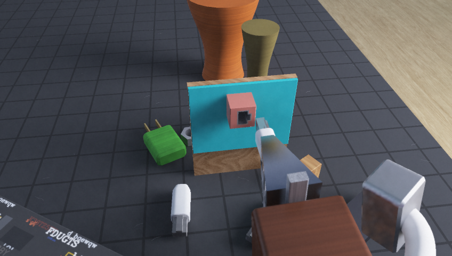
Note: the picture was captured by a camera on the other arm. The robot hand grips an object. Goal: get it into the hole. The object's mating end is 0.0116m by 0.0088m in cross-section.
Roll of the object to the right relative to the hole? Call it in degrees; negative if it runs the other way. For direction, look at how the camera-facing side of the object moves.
-4

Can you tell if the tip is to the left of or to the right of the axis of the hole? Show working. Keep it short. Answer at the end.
Tip at (259, 123), hole at (242, 117)
Gap along the axis ≈ 1.5 mm
Pushed straight in, it lands at (259, 122)
Its miss has a component of 14.4 px to the right
Scale that way ≈ 1.27 px/mm
Offset = 14.4 / 1.27 = 11.3 mm
So: Right

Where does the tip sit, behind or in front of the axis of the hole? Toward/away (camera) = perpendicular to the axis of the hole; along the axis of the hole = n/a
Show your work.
Tip at (259, 123), hole at (242, 117)
Gap along the axis ≈ 1.5 mm
Pushed straight in, it lands at (259, 122)
Its miss has a component of 9.1 px away from the viewer
Scale that way ≈ 0.95 px/mm
Offset = 9.1 / 0.95 = 9.6 mm
So: Behind
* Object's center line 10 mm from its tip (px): (262, 131)
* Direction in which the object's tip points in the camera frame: [-0.15, -0.64, 0.76]
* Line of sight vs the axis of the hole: 41°
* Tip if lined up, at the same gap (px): (243, 119)
